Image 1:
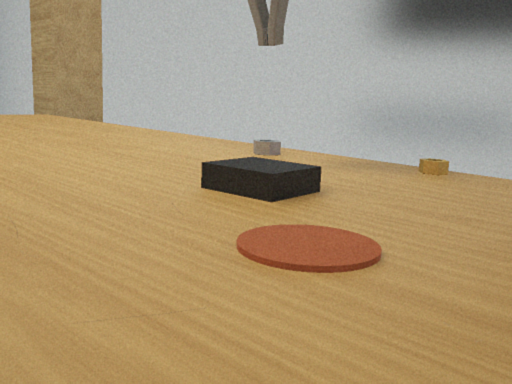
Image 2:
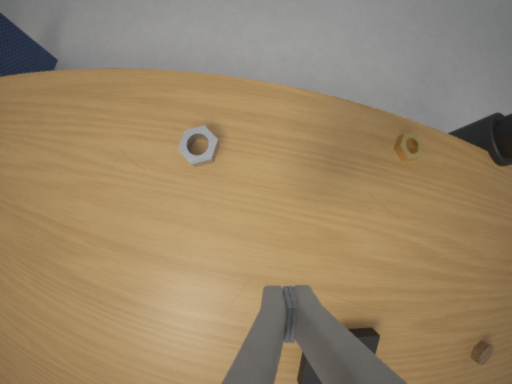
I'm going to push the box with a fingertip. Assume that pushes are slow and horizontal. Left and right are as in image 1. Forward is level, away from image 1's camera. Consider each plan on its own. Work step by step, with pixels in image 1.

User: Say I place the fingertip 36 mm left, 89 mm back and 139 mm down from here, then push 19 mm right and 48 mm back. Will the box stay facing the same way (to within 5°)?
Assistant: Center of mass: (261, 177)
Path: (234, 166) to (251, 173)
The line of the push goes through the center of mass.
That leaves almost no lever to turn it.
Answer: Yes

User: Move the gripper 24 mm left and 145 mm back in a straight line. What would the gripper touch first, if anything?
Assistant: Path of the gripper's tip: (270, 45) to (249, 31)
Height above the table: 151 mm to 151 mm
Nothing is in the way.
Answer: Nothing
